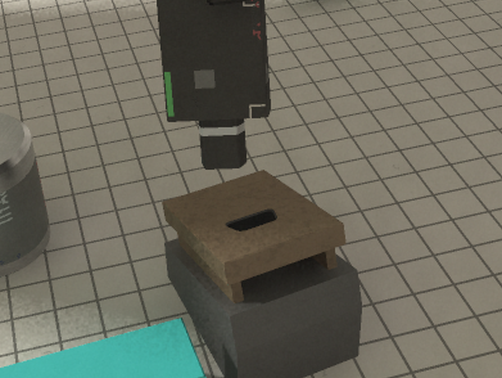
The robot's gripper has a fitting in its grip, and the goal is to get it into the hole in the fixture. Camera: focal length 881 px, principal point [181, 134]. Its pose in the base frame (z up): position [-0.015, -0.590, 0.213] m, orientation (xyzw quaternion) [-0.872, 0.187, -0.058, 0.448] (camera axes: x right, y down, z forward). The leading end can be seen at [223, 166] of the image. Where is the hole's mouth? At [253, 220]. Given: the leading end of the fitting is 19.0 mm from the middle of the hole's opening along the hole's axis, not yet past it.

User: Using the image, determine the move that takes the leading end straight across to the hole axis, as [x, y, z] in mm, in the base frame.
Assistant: [6.0, 0.1, 0.0]
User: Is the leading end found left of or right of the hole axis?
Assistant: left
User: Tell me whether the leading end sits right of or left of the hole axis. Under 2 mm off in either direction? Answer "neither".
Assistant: left
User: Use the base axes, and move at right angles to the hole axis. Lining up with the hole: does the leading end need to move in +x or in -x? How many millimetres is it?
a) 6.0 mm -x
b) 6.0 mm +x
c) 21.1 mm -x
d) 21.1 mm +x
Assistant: b
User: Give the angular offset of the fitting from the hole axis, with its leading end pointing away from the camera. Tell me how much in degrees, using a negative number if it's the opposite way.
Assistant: -5.9
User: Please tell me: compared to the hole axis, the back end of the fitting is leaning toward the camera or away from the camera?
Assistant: away
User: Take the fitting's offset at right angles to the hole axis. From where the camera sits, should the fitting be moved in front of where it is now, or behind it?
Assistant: behind
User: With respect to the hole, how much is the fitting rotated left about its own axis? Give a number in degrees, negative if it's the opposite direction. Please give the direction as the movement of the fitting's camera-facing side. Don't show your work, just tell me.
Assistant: 28.6
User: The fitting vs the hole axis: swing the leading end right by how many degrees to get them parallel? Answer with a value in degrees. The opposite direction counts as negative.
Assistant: 5.7
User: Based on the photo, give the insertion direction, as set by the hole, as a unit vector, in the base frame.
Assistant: [0.00, -0.32, -0.95]
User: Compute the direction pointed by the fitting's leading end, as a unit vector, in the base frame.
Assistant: [-0.13, -0.37, -0.92]
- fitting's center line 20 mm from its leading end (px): [218, 96]
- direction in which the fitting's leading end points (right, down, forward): [0.08, 0.97, 0.23]
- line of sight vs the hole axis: 64.9°
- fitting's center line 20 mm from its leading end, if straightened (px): [211, 99]
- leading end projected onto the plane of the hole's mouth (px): [234, 227]
